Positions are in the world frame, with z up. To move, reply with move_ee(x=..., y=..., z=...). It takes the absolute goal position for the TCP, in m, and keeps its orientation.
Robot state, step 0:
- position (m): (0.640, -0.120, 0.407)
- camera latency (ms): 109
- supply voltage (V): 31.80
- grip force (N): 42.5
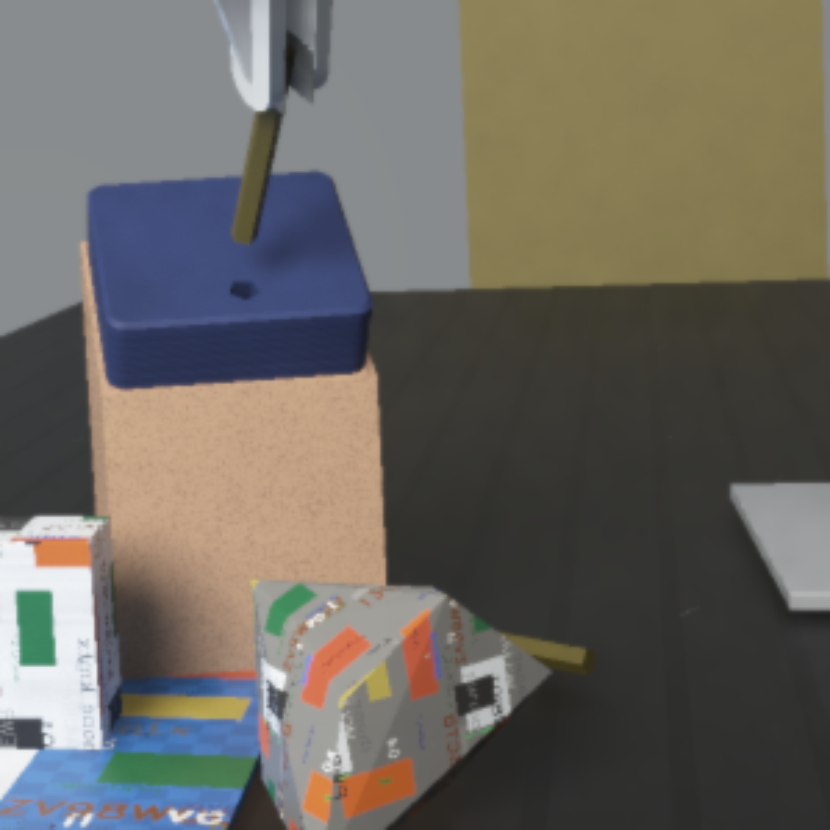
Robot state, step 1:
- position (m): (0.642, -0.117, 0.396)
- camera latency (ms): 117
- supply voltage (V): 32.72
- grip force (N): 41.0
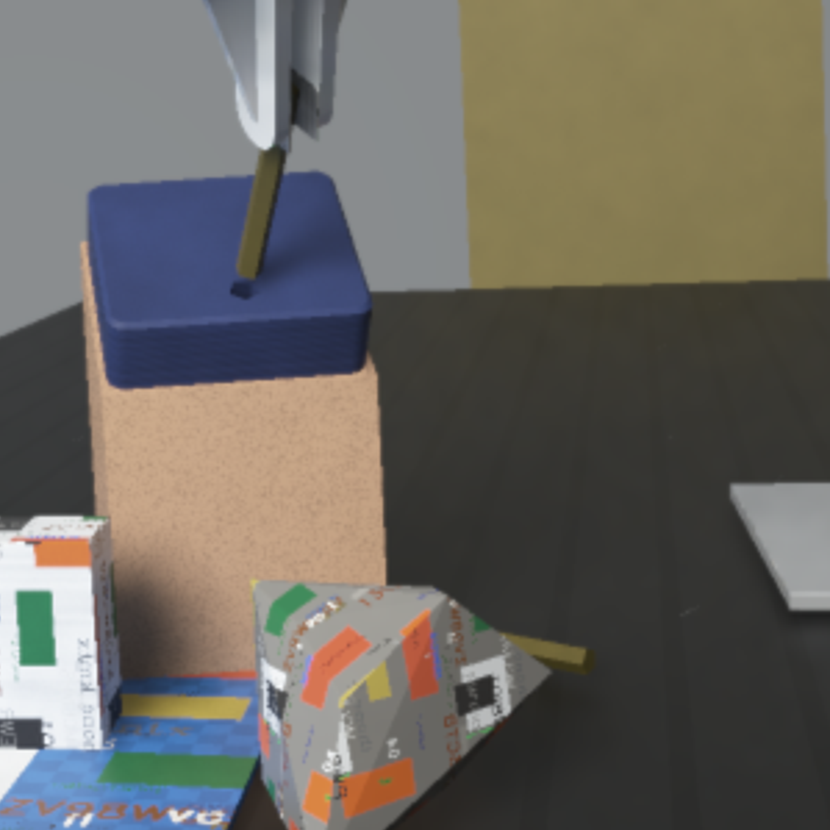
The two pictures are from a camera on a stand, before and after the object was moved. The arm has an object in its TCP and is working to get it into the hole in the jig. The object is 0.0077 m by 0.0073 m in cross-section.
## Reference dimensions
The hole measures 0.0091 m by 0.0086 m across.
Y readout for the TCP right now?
-0.117 m

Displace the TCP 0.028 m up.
move_ee(x=0.642, y=-0.117, z=0.424)
